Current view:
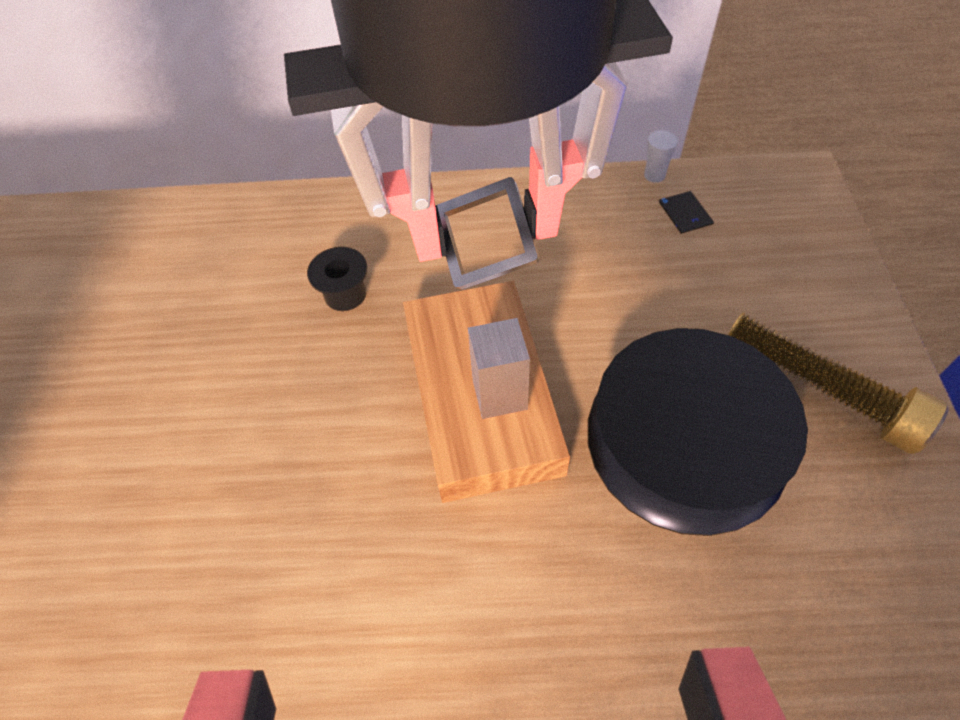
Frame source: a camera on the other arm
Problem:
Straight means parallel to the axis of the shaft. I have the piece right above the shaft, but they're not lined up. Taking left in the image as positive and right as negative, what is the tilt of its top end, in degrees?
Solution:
13.2°

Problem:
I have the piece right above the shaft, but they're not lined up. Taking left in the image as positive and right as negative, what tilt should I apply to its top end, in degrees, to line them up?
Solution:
-13.2°

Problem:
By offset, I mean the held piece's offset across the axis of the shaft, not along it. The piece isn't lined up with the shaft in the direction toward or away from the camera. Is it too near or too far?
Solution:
Too far

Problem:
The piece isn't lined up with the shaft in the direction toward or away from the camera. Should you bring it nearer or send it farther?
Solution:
Nearer

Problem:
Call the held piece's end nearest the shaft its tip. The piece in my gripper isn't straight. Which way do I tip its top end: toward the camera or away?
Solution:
Away from the camera.

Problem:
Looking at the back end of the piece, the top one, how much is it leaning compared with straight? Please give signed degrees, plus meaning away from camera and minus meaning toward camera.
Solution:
-29.2°

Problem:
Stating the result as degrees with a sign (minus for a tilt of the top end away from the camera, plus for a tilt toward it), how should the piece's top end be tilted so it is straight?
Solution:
-29.2°

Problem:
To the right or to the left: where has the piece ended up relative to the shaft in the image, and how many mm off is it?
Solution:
To the left, 3.0 mm

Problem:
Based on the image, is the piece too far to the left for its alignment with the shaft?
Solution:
Yes

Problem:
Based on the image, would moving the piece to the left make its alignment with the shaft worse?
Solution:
Yes
